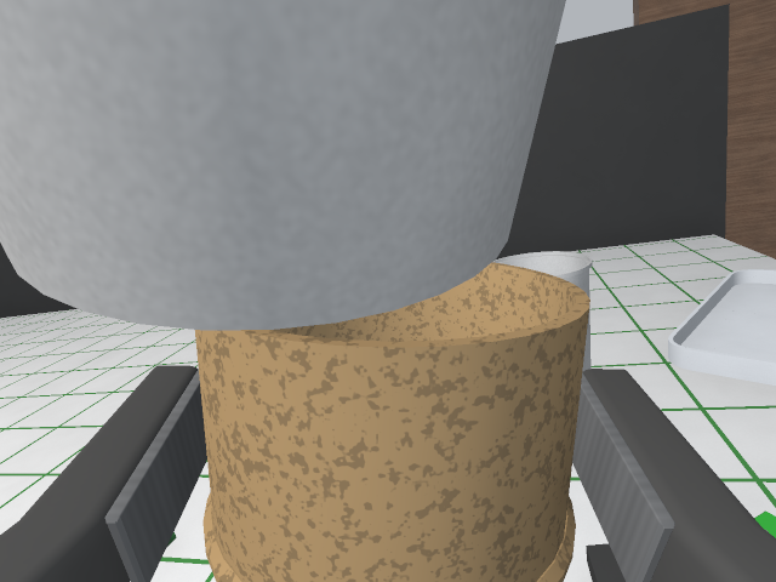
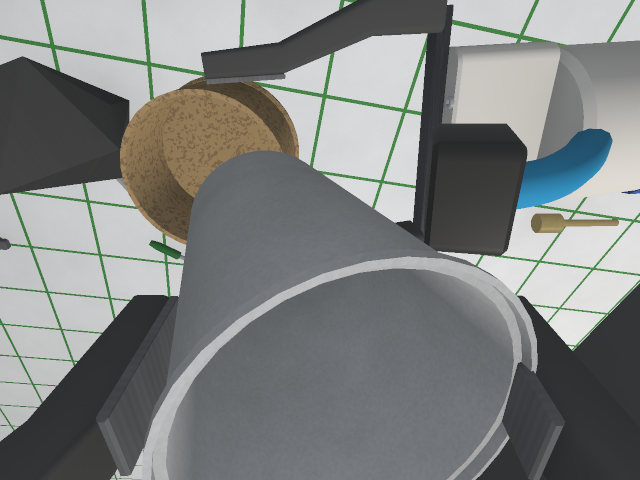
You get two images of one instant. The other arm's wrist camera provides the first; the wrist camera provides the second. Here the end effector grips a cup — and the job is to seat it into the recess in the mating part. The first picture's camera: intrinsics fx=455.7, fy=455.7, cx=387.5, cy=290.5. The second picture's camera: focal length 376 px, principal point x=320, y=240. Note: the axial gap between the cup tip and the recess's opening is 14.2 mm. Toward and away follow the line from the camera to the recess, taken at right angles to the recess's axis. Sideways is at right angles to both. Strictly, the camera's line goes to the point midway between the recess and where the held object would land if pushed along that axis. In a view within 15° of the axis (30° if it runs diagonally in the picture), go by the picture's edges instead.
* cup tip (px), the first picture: x=283, y=198
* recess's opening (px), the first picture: x=390, y=283
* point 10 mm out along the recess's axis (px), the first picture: x=391, y=221
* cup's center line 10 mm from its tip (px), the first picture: x=275, y=98
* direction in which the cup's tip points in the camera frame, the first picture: [-0.04, 0.85, 0.52]
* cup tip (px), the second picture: x=265, y=221
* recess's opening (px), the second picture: x=205, y=177
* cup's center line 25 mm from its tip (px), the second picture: x=280, y=253
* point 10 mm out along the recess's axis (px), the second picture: x=196, y=187
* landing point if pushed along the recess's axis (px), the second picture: x=270, y=205
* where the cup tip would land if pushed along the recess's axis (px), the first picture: x=289, y=324

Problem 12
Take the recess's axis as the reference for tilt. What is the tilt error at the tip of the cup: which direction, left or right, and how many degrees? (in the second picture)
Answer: Left, 13.1°

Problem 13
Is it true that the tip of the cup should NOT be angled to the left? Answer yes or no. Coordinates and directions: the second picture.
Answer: yes

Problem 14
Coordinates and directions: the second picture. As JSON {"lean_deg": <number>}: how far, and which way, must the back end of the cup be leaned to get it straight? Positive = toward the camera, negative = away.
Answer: {"lean_deg": -12.7}

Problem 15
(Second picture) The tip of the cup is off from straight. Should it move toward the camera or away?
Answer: toward

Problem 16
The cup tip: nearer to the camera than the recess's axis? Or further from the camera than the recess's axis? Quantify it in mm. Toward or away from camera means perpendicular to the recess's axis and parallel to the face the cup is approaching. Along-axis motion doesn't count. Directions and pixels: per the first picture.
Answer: 21.3 mm nearer

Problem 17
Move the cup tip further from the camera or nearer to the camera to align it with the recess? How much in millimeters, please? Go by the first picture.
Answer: 21.3 mm further
